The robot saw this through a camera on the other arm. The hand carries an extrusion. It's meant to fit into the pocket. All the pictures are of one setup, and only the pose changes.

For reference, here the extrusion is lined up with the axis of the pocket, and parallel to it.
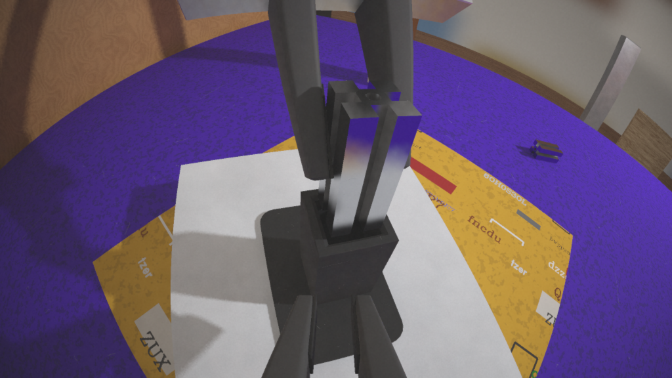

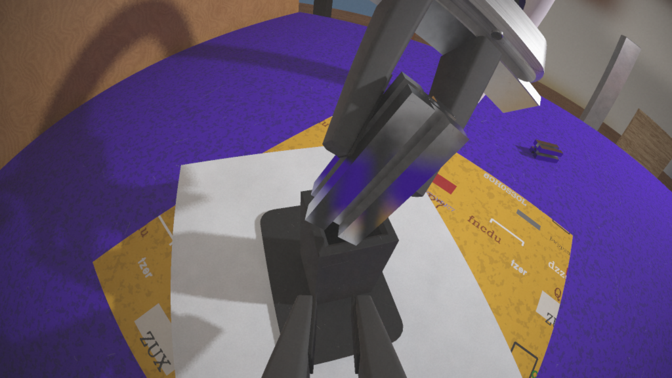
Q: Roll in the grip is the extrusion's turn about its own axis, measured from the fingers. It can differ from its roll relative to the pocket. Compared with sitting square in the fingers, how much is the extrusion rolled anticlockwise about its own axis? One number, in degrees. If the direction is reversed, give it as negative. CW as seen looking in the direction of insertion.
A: -1
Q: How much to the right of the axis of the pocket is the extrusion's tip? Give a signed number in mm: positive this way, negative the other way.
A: -5.3
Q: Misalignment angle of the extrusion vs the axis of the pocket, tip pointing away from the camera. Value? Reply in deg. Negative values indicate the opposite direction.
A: -10
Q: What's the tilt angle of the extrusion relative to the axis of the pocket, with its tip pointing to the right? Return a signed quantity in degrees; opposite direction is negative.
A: -26
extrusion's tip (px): [334, 212]

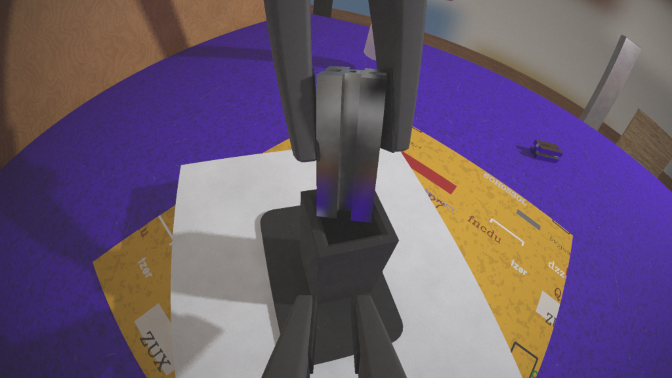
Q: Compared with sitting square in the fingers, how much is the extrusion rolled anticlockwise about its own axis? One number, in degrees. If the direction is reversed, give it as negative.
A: -27
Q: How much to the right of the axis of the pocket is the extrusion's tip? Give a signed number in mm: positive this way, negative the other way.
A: -1.2
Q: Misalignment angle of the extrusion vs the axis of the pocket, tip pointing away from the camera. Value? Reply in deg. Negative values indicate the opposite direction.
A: -14
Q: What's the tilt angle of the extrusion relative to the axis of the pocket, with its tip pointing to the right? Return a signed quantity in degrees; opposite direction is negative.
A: 7
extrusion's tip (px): [347, 203]

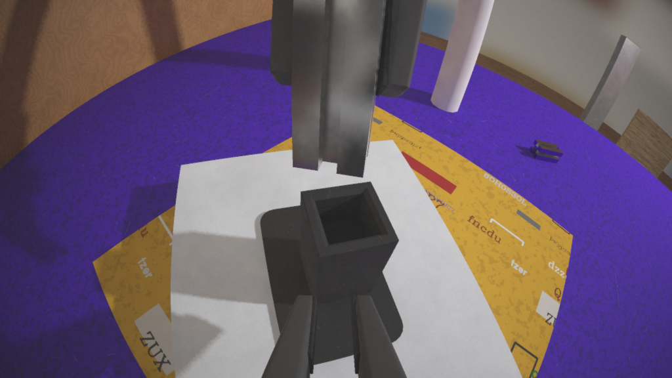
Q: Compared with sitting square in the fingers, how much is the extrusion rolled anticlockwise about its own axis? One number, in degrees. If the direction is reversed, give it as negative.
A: -9
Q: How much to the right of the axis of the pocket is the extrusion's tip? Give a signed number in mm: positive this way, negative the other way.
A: -8.2
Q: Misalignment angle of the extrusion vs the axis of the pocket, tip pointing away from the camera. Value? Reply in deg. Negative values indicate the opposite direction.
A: -12
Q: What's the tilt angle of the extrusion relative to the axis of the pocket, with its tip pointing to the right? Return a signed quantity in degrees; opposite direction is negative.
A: 4
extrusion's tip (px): [334, 155]

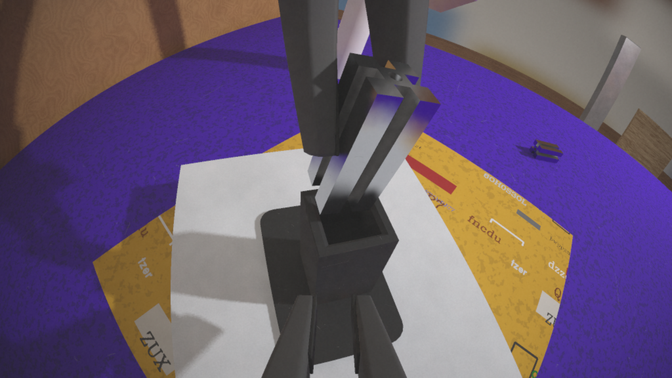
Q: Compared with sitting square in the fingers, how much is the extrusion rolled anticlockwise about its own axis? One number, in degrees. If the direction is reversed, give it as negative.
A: -5
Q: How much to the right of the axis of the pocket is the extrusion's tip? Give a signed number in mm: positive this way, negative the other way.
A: -5.6
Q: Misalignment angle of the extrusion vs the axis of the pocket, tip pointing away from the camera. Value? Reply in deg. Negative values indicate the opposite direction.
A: 2
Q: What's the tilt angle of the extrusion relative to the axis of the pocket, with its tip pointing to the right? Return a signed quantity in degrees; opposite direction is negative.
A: -12
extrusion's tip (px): [338, 190]
